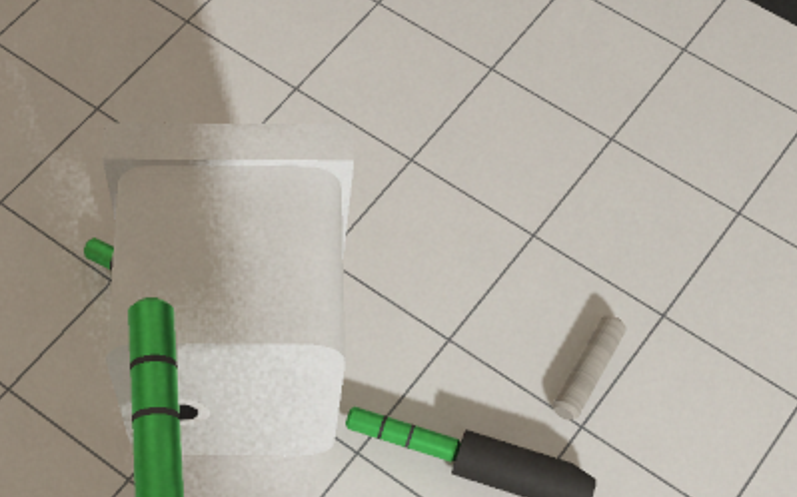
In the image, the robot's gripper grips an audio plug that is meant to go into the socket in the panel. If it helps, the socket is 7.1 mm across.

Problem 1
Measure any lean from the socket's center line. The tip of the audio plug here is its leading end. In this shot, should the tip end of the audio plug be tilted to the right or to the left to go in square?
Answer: It should be tilted to the right.
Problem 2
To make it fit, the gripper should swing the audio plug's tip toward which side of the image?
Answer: Right
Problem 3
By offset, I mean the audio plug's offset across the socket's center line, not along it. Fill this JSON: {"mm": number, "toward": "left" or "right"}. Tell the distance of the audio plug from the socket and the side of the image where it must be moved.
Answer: {"mm": 5.0, "toward": "right"}
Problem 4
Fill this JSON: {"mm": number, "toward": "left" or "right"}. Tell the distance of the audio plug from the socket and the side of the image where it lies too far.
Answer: {"mm": 5.0, "toward": "left"}
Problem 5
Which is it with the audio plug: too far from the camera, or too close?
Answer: Too close to the camera, 43.5 mm.
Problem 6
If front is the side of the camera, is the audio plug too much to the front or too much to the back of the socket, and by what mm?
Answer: Too much to the front, 43.5 mm.
